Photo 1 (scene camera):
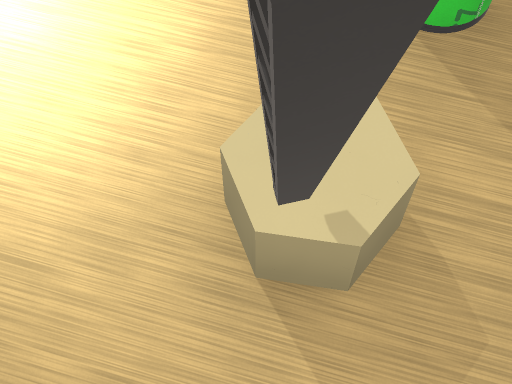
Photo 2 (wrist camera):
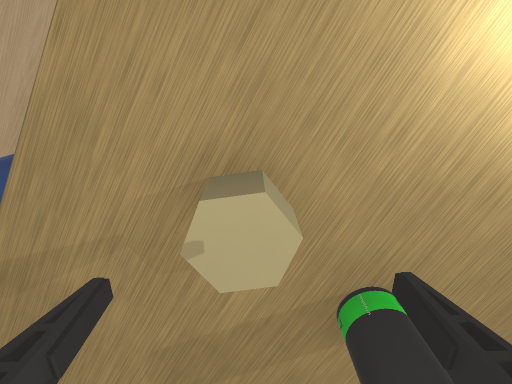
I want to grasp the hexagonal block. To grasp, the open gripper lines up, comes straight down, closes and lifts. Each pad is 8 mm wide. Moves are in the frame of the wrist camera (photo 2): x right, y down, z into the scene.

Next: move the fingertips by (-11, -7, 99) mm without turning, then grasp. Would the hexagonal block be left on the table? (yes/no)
no
